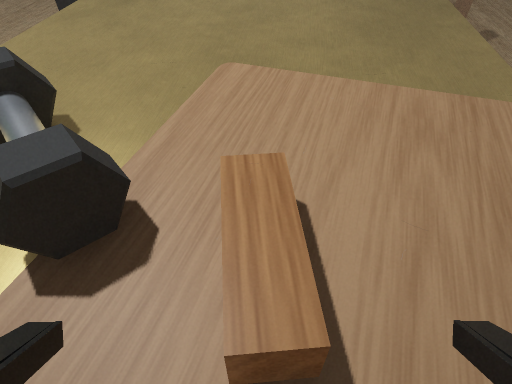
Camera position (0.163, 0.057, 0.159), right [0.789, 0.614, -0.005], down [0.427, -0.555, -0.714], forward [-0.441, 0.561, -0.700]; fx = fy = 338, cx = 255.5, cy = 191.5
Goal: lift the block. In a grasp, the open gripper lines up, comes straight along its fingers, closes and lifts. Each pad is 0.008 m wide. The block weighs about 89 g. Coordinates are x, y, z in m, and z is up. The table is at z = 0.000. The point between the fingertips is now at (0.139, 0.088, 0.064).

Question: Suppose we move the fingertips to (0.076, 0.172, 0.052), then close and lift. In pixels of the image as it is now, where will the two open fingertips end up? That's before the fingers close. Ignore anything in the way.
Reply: (155, 145) and (364, 144)

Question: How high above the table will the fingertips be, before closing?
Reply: 0.052 m

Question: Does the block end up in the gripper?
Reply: No.
